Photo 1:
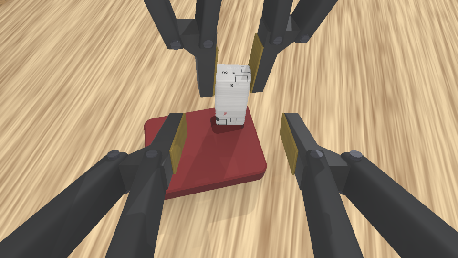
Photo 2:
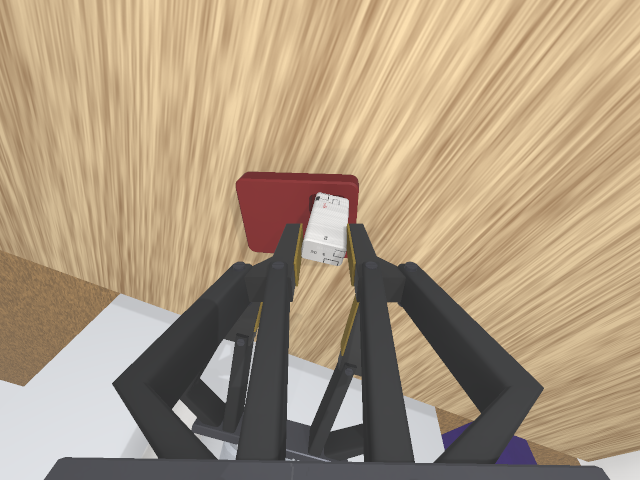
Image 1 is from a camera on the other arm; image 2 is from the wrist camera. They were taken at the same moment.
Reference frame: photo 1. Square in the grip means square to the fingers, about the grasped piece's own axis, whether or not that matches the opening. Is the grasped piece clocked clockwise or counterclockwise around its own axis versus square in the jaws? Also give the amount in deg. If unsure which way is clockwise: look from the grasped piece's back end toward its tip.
Clockwise, 12.1 degrees
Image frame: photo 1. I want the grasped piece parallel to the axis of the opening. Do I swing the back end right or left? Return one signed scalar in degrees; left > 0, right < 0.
0.6
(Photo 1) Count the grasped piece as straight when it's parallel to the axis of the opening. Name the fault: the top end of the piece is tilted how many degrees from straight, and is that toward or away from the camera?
1.7 degrees toward the camera
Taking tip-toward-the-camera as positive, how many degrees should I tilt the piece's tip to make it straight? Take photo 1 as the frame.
1.7 degrees
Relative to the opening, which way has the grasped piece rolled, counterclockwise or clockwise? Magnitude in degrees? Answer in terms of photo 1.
Clockwise, 12.4 degrees
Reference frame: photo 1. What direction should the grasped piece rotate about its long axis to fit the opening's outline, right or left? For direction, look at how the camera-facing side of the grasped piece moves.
Right
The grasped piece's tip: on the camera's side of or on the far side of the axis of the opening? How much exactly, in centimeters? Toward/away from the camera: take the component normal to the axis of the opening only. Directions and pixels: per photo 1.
Far side, 0.3 cm
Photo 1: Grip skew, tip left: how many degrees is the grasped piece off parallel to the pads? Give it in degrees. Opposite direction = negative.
-5.9
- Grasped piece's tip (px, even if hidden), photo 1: x=229, y=118
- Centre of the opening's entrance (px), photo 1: x=227, y=122
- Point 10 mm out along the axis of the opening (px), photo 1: x=227, y=115
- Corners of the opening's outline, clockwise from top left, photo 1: x=209, y=116, x=240, y=111, x=245, y=128, x=213, y=134
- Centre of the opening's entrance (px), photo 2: x=327, y=205
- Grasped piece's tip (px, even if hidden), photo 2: x=331, y=203
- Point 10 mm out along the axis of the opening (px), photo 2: x=325, y=213
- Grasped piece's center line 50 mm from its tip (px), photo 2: x=323, y=252
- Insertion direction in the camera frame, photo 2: [0.12, -0.57, 0.82]
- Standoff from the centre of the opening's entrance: 0.2 cm
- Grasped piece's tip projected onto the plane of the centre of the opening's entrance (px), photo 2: x=331, y=202
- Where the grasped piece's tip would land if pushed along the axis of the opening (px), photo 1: x=229, y=119
